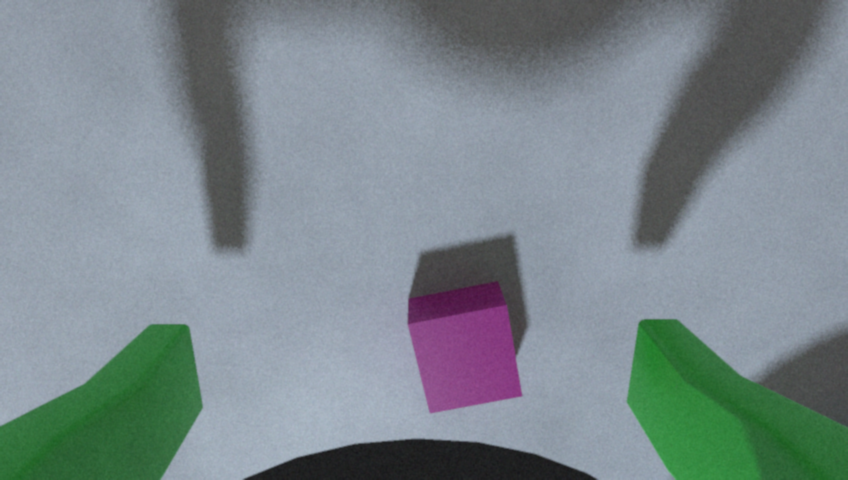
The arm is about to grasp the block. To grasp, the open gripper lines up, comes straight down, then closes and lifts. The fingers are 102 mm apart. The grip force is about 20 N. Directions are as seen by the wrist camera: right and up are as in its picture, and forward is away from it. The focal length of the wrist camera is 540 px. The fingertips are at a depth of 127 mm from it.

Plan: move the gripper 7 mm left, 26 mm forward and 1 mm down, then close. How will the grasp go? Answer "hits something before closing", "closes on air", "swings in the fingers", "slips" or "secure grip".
secure grip
